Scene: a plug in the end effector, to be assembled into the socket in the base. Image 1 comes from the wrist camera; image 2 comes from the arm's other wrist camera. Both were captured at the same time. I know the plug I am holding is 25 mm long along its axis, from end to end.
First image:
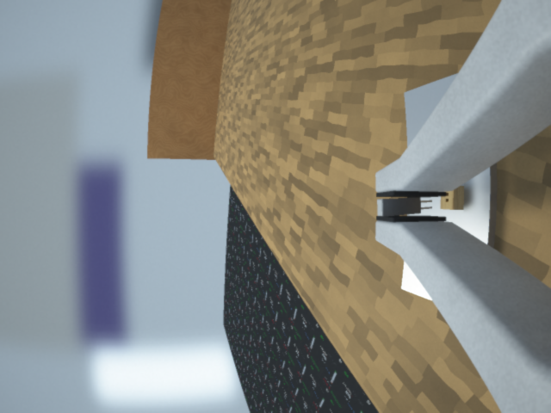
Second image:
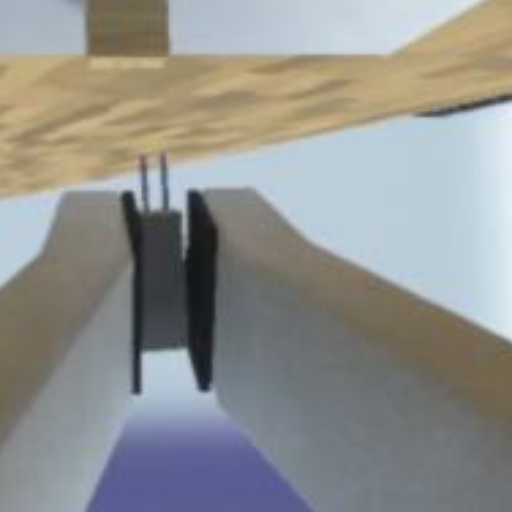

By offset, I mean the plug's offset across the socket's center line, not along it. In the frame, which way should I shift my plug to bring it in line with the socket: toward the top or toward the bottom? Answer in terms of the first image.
top
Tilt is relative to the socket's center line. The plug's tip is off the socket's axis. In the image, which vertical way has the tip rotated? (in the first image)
Up
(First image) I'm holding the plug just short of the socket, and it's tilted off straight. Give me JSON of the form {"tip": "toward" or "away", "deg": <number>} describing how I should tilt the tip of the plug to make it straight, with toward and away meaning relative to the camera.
{"tip": "away", "deg": 8}
